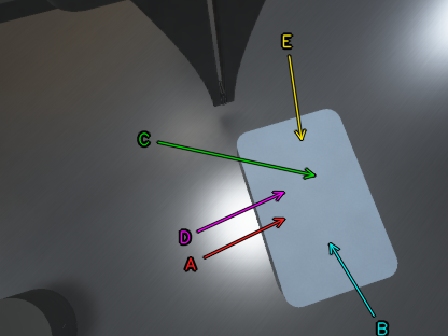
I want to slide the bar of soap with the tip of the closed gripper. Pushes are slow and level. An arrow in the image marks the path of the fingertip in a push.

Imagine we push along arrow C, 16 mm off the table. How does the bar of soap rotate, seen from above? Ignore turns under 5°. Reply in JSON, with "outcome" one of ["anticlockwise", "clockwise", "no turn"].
{"outcome": "clockwise"}
